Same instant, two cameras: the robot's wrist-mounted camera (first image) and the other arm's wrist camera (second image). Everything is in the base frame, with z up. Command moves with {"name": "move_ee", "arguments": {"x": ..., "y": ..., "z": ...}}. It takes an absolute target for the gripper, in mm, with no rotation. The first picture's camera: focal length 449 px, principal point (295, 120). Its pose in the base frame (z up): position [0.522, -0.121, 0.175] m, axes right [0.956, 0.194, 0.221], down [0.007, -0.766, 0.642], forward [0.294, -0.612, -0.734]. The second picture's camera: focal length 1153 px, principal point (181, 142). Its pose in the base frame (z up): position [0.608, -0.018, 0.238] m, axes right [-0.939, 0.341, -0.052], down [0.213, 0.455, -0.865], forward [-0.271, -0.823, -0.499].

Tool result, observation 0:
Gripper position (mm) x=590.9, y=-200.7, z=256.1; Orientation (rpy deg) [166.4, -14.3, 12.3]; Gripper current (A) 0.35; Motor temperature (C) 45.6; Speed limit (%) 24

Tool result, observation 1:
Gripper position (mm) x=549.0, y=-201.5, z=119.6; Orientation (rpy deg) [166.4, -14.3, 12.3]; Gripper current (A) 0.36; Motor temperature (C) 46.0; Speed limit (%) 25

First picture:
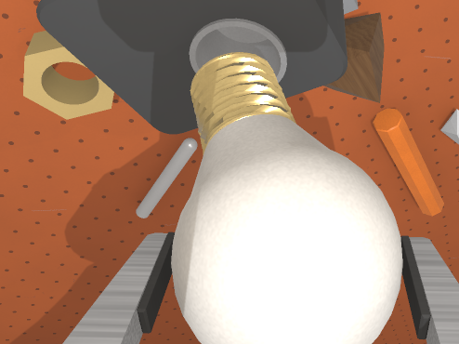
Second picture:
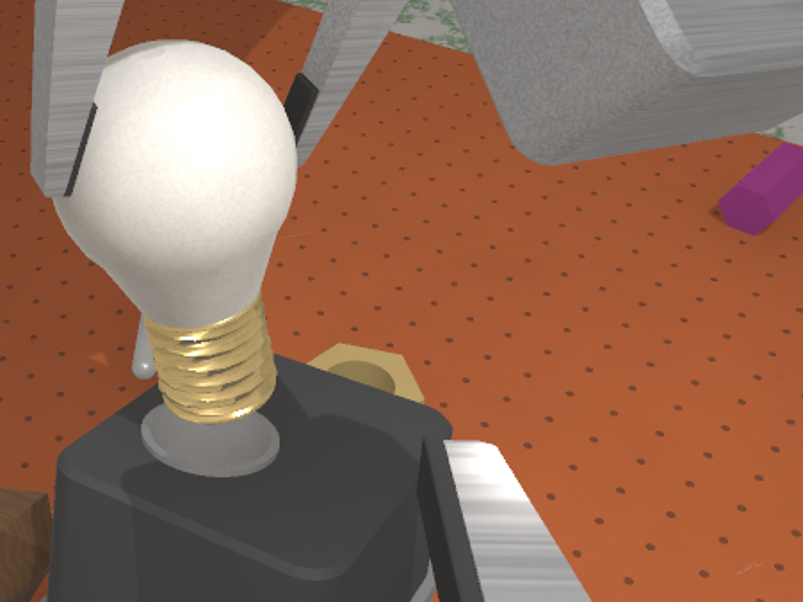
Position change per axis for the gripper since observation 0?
x=-41.9, y=-0.8, z=-136.5

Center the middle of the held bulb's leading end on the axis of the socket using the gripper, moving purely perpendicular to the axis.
{"name": "move_ee", "arguments": {"x": 549.5, "y": -202.5, "z": 119.5}}
